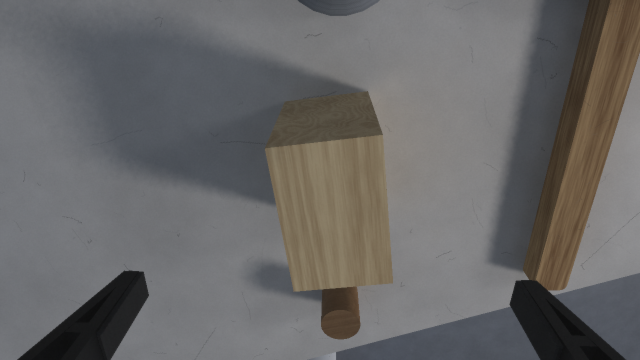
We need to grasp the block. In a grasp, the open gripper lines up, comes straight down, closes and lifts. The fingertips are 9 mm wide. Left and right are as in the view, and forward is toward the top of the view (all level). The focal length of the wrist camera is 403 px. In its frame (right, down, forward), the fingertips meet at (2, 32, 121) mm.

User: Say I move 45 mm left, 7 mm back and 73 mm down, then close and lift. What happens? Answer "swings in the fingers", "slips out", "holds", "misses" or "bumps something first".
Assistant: bumps something first

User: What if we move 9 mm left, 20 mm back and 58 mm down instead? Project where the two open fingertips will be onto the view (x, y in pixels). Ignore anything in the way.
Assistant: (188, 234) and (430, 240)

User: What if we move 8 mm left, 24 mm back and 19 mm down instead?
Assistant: (157, 300) and (455, 308)
